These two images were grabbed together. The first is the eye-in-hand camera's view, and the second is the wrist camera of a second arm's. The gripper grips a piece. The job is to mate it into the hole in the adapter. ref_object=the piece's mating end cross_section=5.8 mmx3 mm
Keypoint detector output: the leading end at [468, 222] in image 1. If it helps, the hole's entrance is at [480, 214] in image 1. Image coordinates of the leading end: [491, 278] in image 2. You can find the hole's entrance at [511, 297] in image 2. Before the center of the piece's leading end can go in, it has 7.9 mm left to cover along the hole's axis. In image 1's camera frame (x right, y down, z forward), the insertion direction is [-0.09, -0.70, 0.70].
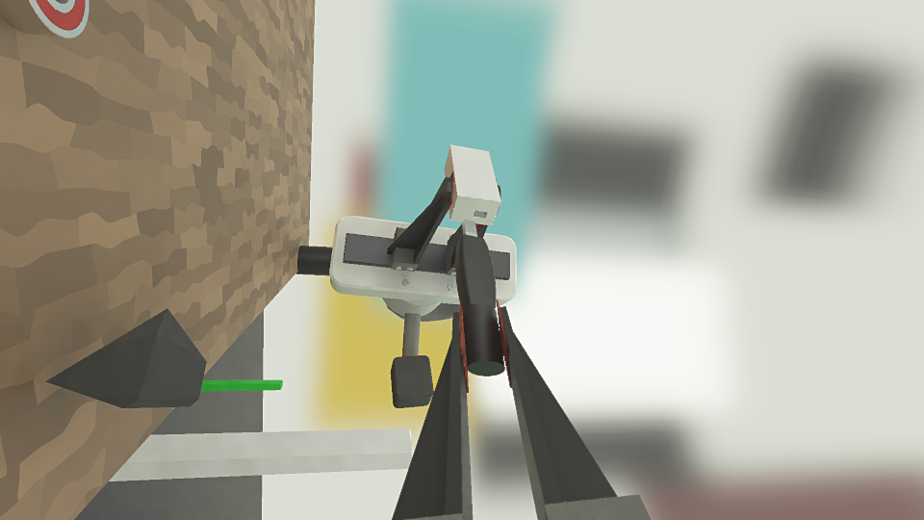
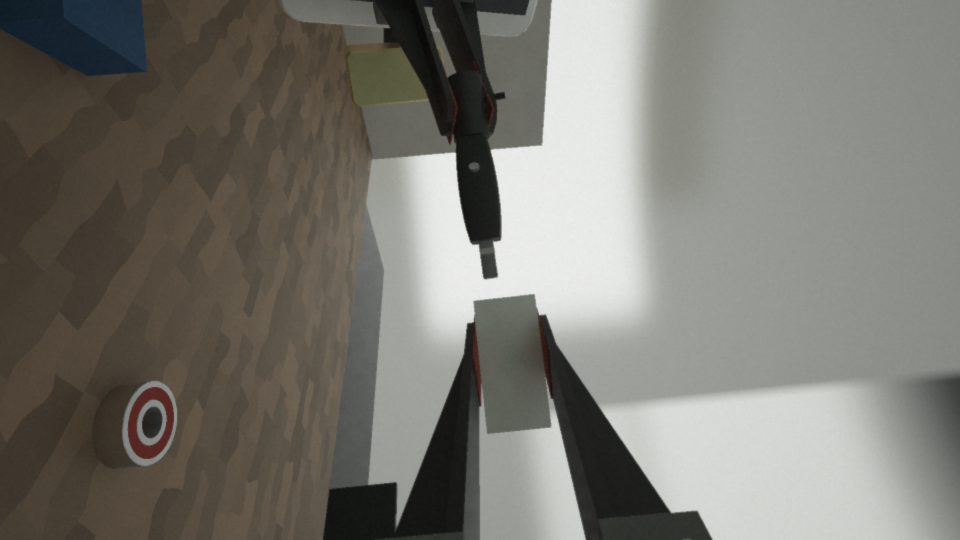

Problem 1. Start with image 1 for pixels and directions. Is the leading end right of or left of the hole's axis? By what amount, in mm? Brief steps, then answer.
Leading end at [468, 222], hole at [480, 214]
Gap along the axis ≈ 7.9 mm
Pushed straight in, it lands at [467, 212]
Its miss has a component of 12.4 px left
Scale that way ≈ 1.99 px/mm
Offset = 12.4 / 1.99 = 6.2 mm
Answer: Left, 6.2 mm
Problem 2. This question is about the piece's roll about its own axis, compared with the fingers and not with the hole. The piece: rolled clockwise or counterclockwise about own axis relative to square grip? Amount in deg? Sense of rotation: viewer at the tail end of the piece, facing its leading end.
Clockwise, 24°
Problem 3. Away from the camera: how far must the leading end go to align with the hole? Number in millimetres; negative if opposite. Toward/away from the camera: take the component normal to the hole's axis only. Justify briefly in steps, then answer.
Image 1: leading end at [468, 222], hole at [480, 214]
Image 2: leading end at [491, 278], hole at [511, 297]
Let g be the gap along the axis, d the offset away from image 1's camera, and s the offset to the right in image 1
s ≈ -6.2 mm
In image 1 it looks 2.6 mm out along the axis: 0.64 g + 0.77 d + 0.02 s = 2.6
In image 2 it looks 7.9 mm out along the axis: 1.0 g + 0.07 d - 0.03 s = 7.9
Solving: g = 7.9 mm, d = -3.1 mm
Answer: 3.1
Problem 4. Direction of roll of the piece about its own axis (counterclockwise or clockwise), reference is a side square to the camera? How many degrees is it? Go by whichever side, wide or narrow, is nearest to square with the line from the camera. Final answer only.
Clockwise, 24°
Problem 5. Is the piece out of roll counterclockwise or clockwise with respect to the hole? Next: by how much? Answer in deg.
Clockwise, 4°
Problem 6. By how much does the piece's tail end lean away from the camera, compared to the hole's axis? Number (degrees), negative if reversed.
-1
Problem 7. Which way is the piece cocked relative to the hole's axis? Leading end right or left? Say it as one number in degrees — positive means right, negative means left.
1
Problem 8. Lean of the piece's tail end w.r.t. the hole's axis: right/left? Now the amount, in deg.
Left, 1°
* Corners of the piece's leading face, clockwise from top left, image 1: [464, 219], [474, 221], [472, 225], [462, 223]
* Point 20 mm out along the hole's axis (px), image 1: [485, 241]
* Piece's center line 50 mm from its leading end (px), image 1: [478, 300]
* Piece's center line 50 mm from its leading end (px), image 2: [473, 153]
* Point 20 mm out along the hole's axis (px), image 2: [505, 244]
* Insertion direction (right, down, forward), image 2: [0.11, 0.98, -0.15]
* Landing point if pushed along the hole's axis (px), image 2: [493, 299]
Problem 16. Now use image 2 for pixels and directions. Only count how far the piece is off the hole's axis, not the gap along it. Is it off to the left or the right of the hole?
left
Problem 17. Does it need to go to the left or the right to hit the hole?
right
